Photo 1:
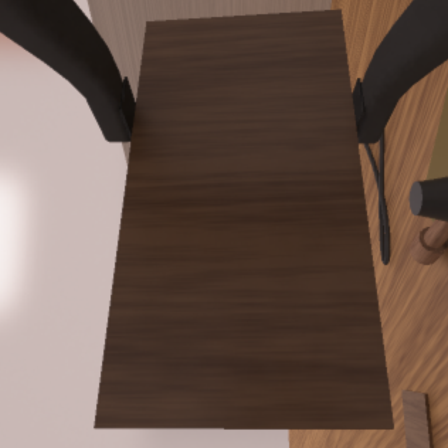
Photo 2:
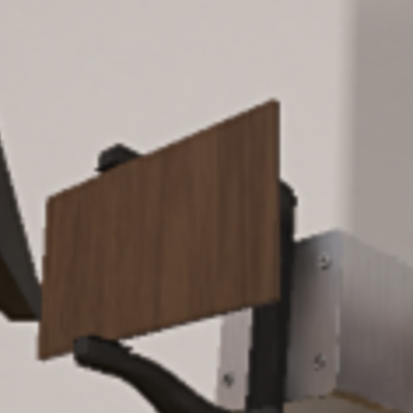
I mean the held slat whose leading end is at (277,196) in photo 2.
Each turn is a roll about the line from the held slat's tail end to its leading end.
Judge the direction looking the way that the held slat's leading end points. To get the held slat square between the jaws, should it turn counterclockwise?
yes
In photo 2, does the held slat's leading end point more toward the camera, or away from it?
toward
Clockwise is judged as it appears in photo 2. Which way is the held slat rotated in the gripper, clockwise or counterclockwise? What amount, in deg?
counterclockwise, 5°
